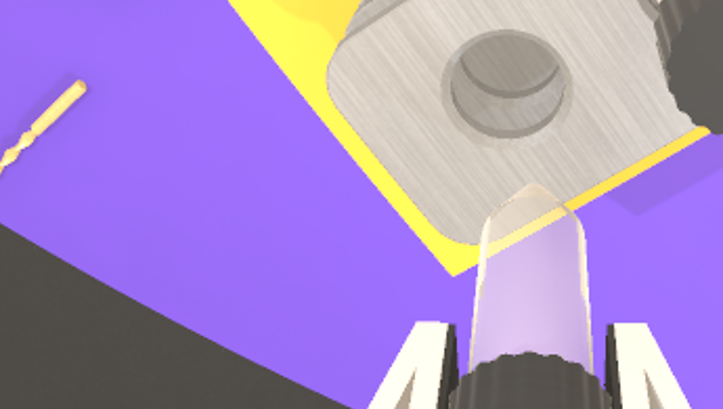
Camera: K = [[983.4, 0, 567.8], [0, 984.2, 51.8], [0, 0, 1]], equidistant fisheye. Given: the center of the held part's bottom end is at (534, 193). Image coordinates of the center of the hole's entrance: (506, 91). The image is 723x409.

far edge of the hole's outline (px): (504, 142)
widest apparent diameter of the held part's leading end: 24 px
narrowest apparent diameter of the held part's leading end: 20 px
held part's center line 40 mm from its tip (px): (531, 351)
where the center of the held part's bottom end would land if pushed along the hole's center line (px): (534, 173)

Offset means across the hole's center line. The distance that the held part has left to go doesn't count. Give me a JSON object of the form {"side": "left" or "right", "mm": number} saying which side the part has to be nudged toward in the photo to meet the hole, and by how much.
{"side": "left", "mm": 5.2}

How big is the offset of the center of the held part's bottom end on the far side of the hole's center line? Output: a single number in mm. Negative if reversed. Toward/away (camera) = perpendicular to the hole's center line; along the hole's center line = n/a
14.8

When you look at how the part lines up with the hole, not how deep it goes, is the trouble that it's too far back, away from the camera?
Yes
